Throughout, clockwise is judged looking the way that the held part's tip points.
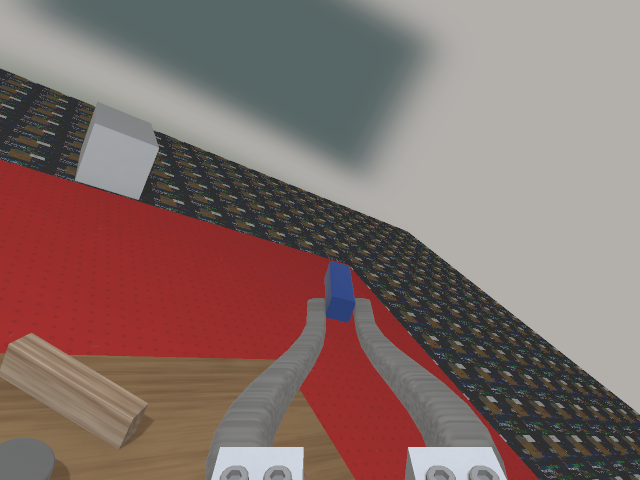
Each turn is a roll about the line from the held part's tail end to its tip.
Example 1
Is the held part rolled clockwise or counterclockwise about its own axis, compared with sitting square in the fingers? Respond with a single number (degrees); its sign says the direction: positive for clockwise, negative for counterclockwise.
16
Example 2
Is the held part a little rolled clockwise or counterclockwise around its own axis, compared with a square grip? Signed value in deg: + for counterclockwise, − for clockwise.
-16
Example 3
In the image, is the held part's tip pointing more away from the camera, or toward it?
away
